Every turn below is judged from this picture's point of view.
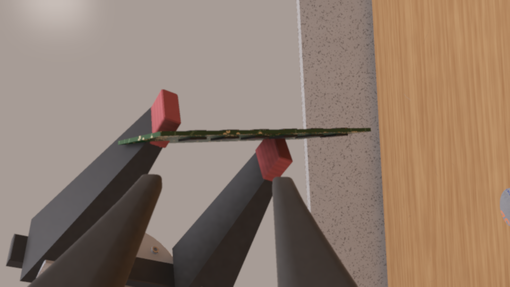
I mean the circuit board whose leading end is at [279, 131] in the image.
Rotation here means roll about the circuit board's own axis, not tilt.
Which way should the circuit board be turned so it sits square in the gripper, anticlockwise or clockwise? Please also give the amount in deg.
clockwise, 18 degrees
